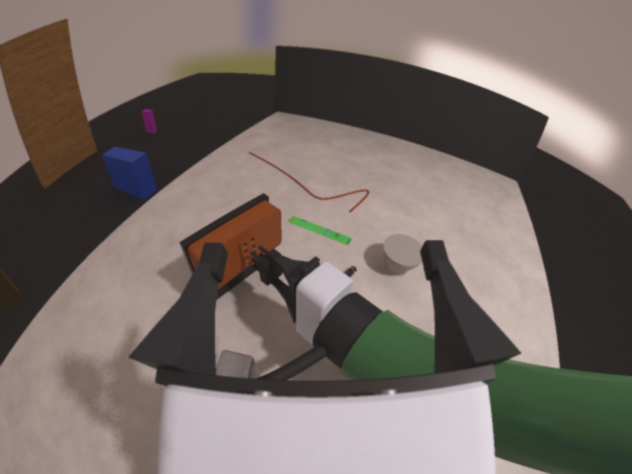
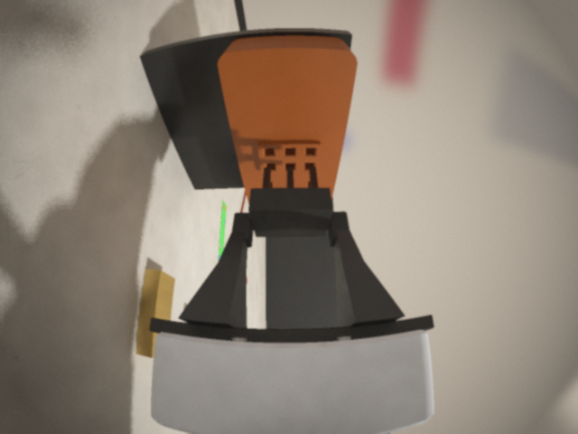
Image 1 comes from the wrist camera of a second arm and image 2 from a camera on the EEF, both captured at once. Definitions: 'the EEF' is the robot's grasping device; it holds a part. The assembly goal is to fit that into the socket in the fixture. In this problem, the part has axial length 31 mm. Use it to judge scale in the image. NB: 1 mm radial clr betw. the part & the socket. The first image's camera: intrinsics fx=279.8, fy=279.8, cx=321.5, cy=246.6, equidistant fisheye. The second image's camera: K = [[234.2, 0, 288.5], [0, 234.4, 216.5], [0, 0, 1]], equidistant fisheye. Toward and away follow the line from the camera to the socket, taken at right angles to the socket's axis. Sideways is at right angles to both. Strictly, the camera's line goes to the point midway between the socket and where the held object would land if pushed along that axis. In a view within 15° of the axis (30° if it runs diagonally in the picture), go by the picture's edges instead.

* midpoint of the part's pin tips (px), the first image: (256, 256)
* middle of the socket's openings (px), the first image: (249, 249)
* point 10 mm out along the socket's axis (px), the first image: (254, 254)
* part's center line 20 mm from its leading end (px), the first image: (267, 265)
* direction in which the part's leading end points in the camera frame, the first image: [-0.76, -0.51, 0.41]
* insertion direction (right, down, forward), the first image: [-0.76, -0.51, 0.41]
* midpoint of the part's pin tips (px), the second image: (290, 176)
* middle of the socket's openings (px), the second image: (289, 160)
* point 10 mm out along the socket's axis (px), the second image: (290, 172)
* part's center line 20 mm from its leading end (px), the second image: (290, 205)
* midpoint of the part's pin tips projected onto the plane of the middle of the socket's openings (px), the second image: (289, 158)
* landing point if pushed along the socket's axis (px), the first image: (249, 250)

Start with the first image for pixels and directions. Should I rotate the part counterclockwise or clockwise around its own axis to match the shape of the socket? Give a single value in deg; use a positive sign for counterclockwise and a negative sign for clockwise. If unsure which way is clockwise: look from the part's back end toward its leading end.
0

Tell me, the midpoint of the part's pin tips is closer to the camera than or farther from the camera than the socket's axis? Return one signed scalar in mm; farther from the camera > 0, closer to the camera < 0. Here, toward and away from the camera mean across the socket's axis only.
-0.4

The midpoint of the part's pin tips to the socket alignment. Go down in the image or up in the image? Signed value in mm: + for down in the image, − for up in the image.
-0.8
